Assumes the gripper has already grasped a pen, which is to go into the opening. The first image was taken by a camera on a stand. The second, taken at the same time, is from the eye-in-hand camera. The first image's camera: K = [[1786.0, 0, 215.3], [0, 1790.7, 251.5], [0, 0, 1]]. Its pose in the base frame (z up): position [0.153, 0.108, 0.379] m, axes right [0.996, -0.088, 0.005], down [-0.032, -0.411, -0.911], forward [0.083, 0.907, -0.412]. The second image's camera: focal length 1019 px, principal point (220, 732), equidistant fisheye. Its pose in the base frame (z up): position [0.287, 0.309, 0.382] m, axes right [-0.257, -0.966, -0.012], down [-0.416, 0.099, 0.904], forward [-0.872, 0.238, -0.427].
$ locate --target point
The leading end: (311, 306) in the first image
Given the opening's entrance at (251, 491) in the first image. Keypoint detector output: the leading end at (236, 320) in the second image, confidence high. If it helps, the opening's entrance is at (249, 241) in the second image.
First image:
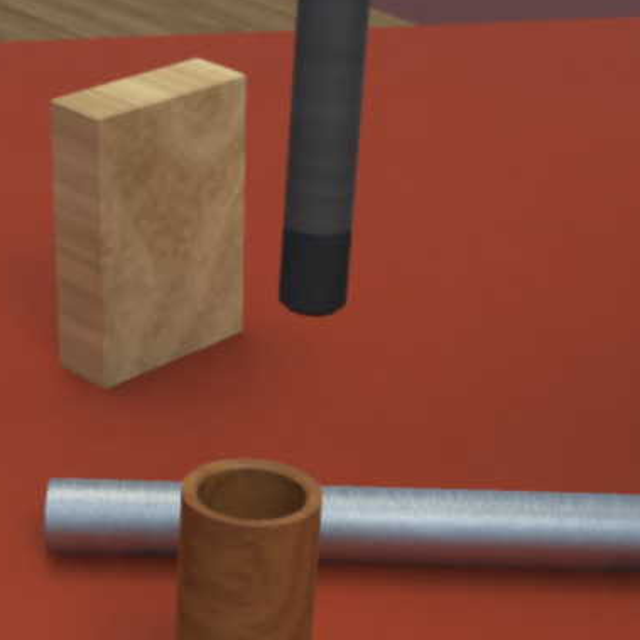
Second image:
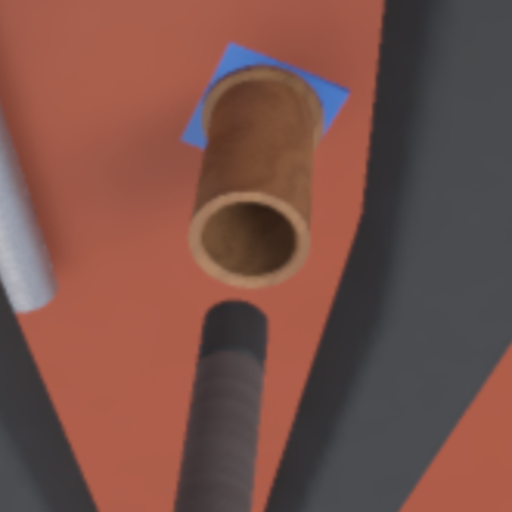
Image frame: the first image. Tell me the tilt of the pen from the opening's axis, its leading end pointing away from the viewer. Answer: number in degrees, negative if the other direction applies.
-0.5

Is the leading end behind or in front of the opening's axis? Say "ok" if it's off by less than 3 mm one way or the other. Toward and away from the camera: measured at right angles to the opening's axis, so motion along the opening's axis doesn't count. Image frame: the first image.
ok

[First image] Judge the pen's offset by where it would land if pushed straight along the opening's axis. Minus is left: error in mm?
7.0 mm

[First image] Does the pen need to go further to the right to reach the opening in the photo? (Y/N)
N
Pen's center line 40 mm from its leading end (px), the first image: (331, 31)
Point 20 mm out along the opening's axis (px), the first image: (259, 368)
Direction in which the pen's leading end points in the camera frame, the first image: [-0.05, 0.94, 0.34]
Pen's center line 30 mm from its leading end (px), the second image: (217, 467)
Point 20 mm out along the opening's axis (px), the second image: (241, 311)
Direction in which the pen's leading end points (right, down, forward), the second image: [0.09, -0.89, 0.45]
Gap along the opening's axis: 30.6 mm
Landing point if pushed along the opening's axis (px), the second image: (249, 208)
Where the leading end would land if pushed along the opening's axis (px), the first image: (298, 496)
